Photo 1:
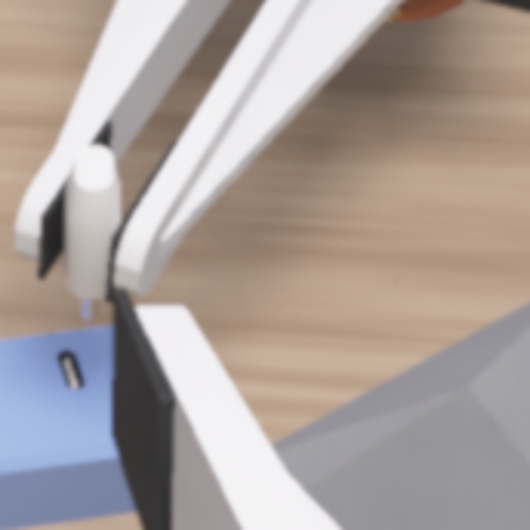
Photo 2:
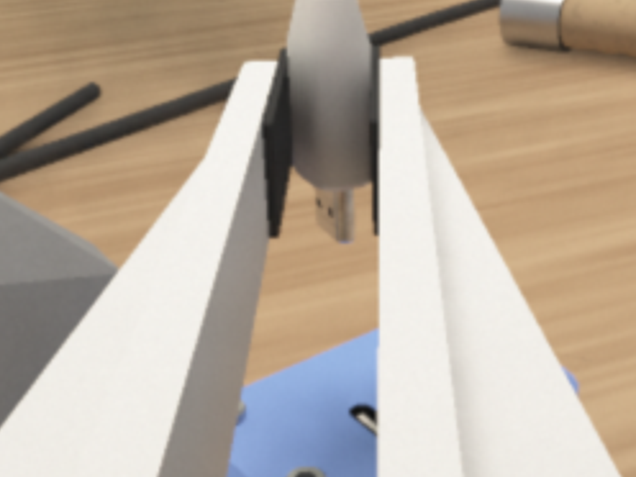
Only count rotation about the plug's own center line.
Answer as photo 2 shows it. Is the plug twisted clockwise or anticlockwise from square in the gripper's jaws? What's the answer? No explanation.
anticlockwise

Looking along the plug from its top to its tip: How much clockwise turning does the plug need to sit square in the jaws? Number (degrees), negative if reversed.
24

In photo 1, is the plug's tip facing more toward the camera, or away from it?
away
